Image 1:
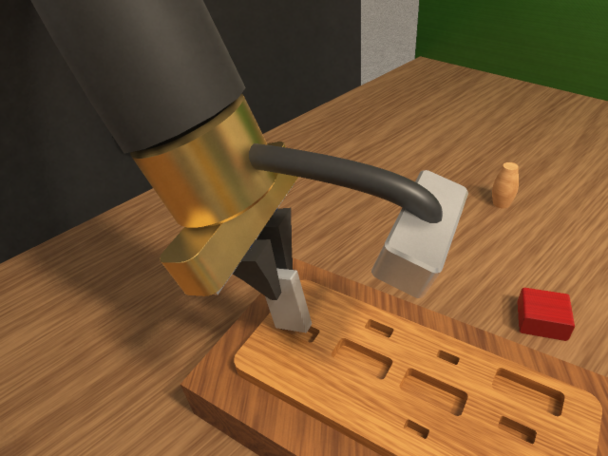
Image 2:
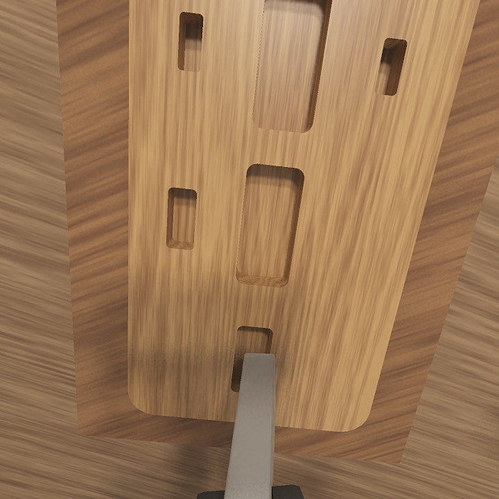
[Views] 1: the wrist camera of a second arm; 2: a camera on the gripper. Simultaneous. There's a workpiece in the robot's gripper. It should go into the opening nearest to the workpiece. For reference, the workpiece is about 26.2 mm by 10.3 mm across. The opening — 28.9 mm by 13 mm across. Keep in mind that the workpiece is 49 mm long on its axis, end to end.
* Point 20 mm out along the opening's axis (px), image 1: (297, 311)
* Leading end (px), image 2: (260, 378)
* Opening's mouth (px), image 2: (251, 361)
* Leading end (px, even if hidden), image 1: (293, 326)
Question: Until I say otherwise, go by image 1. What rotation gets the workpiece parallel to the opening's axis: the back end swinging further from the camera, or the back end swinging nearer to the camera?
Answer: Nearer
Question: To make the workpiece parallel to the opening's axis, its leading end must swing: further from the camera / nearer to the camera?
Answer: Further
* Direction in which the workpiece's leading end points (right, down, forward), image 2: [0.09, -0.48, 0.87]
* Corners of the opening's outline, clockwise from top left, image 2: (237, 325), (273, 328), (263, 394), (230, 391)
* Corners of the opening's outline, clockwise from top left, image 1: (288, 315), (320, 330), (311, 343), (278, 327)
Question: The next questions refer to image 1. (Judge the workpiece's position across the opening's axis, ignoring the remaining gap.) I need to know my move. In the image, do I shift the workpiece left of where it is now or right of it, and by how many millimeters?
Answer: Right of it, 4 mm
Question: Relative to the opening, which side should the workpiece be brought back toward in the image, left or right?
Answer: Right
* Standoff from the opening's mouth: 6 mm
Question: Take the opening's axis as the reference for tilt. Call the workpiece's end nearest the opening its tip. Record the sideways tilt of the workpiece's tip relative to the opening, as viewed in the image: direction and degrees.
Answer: Right, 7°
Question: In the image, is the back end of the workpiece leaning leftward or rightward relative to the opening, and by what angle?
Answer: Leftward, 7°
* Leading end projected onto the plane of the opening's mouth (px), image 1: (294, 331)
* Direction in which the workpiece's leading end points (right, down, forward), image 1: [0.22, 0.85, 0.48]
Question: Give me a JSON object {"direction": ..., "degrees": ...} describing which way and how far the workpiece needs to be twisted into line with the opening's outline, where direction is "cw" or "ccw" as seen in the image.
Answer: {"direction": "cw", "degrees": 8}
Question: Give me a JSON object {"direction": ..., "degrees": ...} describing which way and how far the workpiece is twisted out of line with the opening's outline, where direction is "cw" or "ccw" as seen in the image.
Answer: {"direction": "ccw", "degrees": 8}
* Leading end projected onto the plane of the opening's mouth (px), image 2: (260, 367)
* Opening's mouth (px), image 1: (299, 329)
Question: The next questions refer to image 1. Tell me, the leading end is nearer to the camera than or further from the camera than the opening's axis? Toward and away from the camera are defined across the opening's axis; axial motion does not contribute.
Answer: Nearer
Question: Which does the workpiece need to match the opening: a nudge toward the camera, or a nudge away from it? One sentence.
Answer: It needs a nudge away from the camera.
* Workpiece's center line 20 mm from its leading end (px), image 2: (256, 432)
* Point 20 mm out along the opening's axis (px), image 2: (251, 400)
